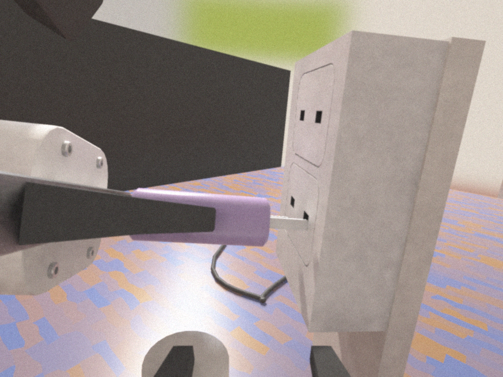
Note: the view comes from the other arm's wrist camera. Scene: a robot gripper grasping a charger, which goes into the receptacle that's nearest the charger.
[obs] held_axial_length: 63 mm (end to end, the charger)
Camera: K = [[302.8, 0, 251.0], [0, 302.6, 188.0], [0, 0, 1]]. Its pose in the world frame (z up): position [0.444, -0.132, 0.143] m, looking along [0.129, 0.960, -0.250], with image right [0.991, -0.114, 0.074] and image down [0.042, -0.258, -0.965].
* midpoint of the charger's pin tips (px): [295, 223]
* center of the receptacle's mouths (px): [298, 209]
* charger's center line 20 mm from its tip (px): [249, 219]
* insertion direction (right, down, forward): [0.99, 0.04, 0.13]
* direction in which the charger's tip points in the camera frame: [0.98, 0.08, 0.18]
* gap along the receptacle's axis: 2 mm
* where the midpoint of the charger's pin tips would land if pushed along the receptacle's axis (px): [301, 223]
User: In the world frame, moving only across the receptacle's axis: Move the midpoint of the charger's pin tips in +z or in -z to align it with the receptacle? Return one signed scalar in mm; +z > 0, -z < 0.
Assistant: 4
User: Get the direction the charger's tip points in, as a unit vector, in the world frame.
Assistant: [1.00, 0.04, -0.05]
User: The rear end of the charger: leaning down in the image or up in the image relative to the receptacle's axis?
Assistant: up
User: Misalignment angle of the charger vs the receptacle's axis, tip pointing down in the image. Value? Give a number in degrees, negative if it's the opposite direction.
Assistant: 2
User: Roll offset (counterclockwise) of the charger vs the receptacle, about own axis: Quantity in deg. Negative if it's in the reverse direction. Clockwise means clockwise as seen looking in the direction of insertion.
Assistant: 18
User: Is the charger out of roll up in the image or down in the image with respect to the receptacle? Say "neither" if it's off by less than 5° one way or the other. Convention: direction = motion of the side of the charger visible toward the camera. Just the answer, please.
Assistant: up
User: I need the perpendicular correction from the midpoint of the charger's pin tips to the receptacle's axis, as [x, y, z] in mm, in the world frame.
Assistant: [0.0, 6.3, 4.0]
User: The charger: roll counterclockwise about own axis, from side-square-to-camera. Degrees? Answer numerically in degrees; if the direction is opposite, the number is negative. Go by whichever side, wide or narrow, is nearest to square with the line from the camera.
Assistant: -2
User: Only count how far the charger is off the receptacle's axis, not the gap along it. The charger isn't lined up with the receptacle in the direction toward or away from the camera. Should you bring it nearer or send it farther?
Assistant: Farther
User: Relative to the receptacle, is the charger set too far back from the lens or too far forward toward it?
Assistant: Too far forward toward the lens, 5 mm.
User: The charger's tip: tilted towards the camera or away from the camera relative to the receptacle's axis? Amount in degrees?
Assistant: away, 3°
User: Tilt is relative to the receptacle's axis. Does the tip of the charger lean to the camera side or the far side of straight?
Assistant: It leans to the far side, by 3°.
